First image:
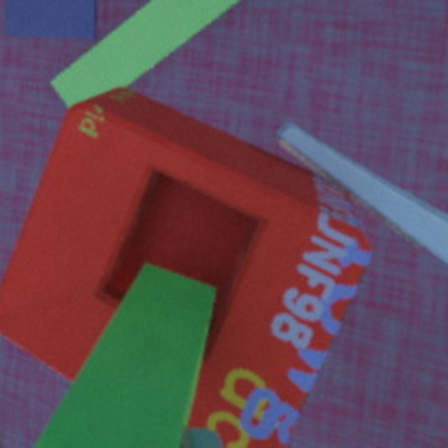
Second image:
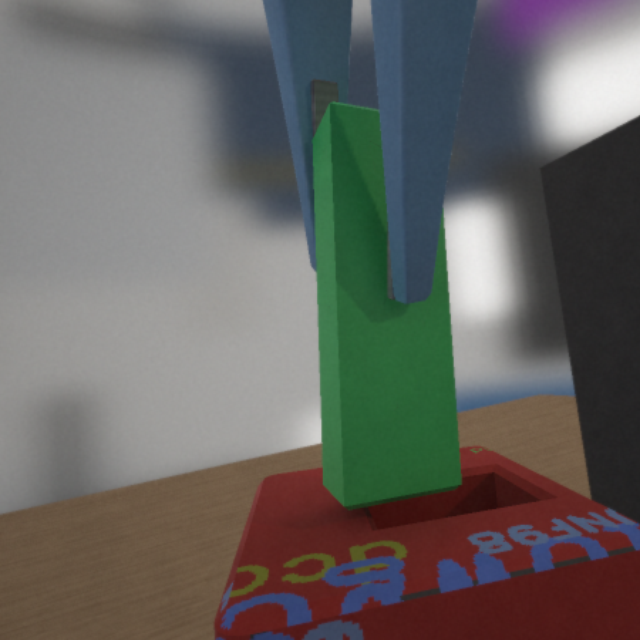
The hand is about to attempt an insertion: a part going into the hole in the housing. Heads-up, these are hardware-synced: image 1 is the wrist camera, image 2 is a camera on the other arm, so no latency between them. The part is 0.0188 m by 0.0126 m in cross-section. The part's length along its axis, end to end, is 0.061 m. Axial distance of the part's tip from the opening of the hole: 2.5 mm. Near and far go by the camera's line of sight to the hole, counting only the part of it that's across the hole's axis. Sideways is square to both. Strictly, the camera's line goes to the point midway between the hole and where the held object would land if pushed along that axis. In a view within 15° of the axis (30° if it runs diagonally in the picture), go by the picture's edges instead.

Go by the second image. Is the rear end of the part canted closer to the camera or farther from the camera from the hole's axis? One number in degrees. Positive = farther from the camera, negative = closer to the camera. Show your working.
Tip at [390, 490]
50 mm back along its center line: [376, 188]
If it were straight, that would be at [366, 187]
The difference has a component of 1.7 px farther from the camera
At about 2.07 px/mm, that's 1.7 / 2.07 = 0.8 mm
Its rear end leans asin(0.8 / 50) = 1° that way, so its tip points closer to the camera
Answer: 1

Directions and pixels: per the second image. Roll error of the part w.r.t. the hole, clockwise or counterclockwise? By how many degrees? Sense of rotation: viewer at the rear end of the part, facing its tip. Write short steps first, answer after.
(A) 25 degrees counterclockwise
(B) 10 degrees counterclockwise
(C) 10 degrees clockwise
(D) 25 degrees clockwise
Across its tip, its midline runs from [338, 499] to [438, 481]
Matched to the hole, that would run from [336, 496] to [442, 484]
So it's rolled about 10° counterclockwise
Answer: B

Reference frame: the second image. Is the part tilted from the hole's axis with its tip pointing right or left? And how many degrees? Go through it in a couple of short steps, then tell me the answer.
Tip at [390, 490]
50 mm back along its center line: [376, 188]
If it were straight, that would be at [366, 187]
The difference has a component of 9.1 px right
At about 5.81 px/mm, that's 9.1 / 5.81 = 1.6 mm
Its rear end leans asin(1.6 / 50) = 2° that way, so its tip points left
Answer: left, 2 degrees

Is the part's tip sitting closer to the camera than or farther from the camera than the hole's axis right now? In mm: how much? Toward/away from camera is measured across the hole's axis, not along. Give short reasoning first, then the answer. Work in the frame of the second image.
The second image: tip at [390, 490], hole at [445, 491]
The first image: tip at [170, 324], hole at [176, 260]
Let g be the gap along the axis, d the offset away from the second image's camera, and s the offset to the right in the second image
s ≈ -9.0 mm
In the second image it looks 0.7 mm out along the axis: 0.96 g + 0.3 d + 0.02 s = 0.7
In the first image it looks 3.3 mm across the axis (right is positive): -0.98 d + 0.22 s = 3.3
Solving: g = 2.6 mm, d = -5.4 mm
Answer: closer, 5.4 mm

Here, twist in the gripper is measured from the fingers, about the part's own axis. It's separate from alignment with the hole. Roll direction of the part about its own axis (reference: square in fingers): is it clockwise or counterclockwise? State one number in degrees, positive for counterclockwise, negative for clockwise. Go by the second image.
-14

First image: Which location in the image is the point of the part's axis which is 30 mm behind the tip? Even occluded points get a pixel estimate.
[131, 426]

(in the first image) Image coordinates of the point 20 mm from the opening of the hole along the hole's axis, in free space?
[154, 310]

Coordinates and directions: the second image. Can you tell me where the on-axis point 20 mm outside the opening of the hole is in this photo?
[435, 373]

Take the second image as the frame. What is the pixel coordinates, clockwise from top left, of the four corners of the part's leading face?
[329, 490], [424, 474], [454, 489], [348, 510]

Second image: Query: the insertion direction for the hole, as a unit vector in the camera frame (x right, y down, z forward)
[0.09, 0.99, -0.11]

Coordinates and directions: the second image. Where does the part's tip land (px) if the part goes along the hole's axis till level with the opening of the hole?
[392, 506]

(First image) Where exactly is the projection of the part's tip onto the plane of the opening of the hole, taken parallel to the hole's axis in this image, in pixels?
[172, 317]
